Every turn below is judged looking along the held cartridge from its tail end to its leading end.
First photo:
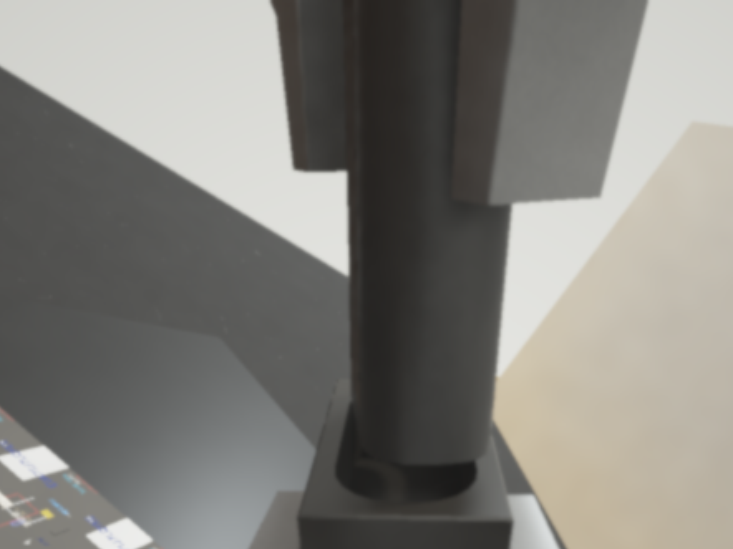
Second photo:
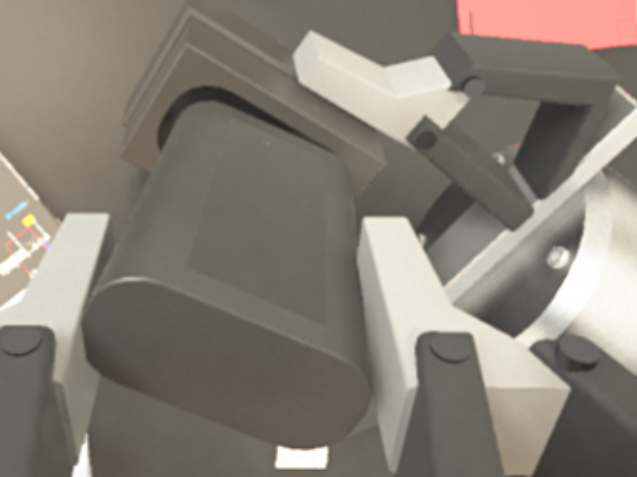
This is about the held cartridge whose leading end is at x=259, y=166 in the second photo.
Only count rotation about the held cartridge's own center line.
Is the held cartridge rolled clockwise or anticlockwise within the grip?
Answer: clockwise
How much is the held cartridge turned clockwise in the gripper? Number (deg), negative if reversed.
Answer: 23
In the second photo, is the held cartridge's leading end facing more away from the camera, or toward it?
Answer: away
